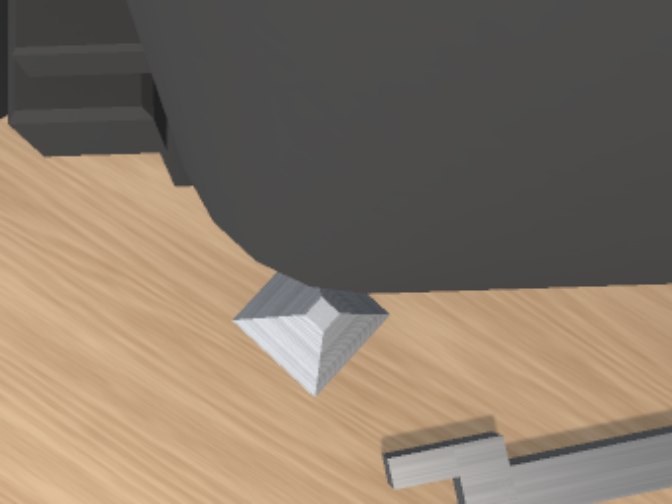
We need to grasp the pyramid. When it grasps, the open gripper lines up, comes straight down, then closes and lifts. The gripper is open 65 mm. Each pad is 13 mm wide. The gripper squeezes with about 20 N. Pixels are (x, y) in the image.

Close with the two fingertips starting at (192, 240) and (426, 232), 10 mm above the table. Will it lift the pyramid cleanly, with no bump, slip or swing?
No
